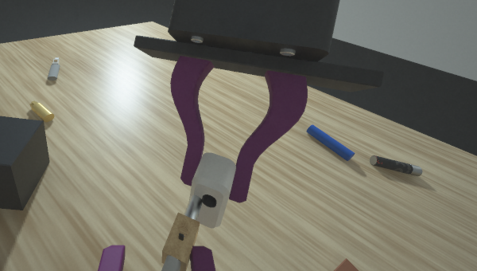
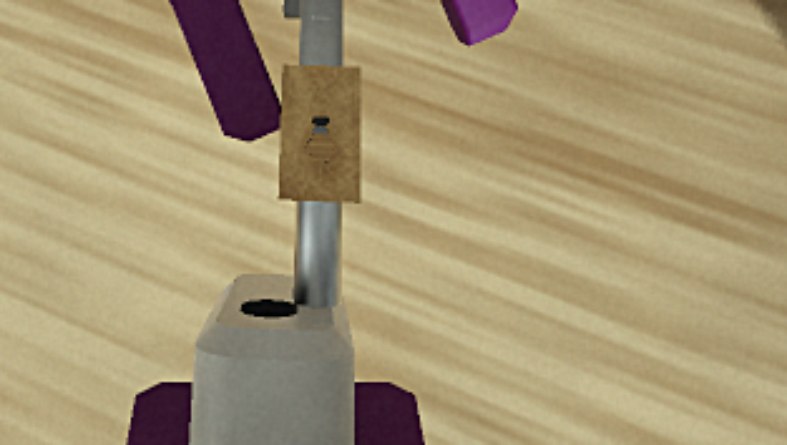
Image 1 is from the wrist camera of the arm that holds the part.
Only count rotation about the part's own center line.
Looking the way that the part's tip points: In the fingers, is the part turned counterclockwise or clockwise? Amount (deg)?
Counterclockwise, 0.8 degrees

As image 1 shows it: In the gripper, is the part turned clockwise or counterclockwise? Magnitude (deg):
Counterclockwise, 0.8 degrees
